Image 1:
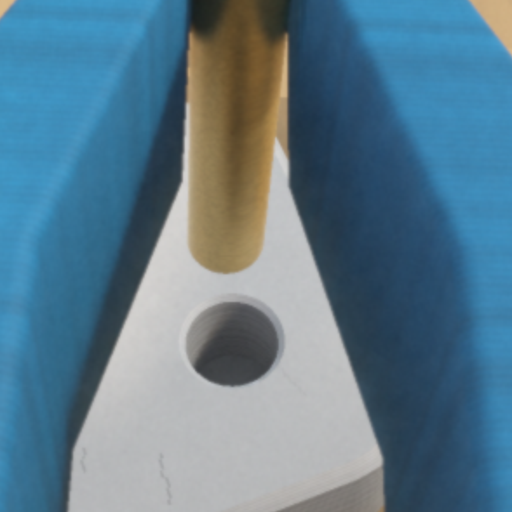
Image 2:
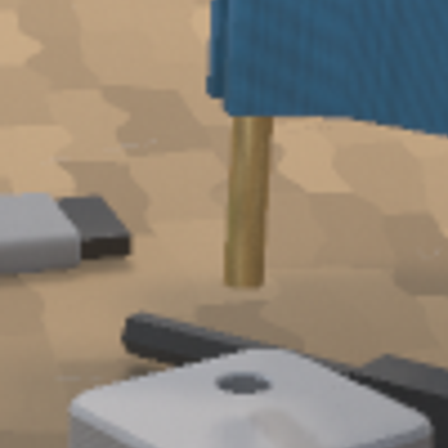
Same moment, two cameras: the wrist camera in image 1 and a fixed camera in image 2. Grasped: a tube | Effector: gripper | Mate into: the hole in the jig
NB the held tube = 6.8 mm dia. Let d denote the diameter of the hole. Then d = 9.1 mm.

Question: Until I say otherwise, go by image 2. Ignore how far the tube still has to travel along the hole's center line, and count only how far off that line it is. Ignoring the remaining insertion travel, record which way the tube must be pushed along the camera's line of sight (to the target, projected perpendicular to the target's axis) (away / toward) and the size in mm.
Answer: Away, 1 mm
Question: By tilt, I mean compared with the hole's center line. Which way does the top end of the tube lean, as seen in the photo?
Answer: Right
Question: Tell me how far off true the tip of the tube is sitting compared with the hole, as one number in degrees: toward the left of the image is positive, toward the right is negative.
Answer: 3.3°
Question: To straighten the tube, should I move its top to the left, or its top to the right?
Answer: Top to the left
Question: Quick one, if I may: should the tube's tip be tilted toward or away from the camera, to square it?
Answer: Away
